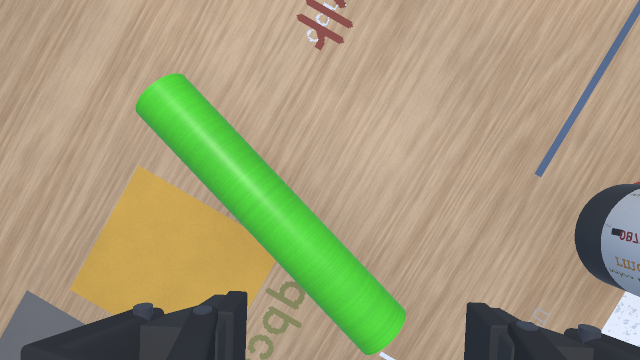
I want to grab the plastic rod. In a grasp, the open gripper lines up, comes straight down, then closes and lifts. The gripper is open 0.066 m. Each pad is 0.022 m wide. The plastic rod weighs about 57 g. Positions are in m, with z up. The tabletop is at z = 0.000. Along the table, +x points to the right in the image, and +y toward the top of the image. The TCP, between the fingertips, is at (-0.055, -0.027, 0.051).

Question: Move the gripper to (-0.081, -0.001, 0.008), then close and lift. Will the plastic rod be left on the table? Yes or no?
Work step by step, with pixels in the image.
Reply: Open fingertips: (211, 224) and (364, 231)
Their height above the table: 0.008 m
Way in: clear.
The fingers overlap it by 0.017 m from their tips.
Width at the pads: 0.049 m
Once gripped, the pads press on it head-on.
Weight: about 57 g
Center of mass: (272, 212), 0.010 m horizontally from the middle of where it's gripped
The pads can hold that.
Answer: No

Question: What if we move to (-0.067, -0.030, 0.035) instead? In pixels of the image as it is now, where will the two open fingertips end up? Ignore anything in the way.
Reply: (225, 318) and (413, 327)

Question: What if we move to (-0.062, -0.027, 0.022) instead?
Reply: (248, 296) and (418, 305)

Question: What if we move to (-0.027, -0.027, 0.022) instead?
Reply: (336, 296) and (507, 305)

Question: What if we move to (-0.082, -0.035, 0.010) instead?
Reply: (207, 303) and (361, 311)

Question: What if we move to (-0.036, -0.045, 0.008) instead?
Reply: (315, 327) and (470, 335)
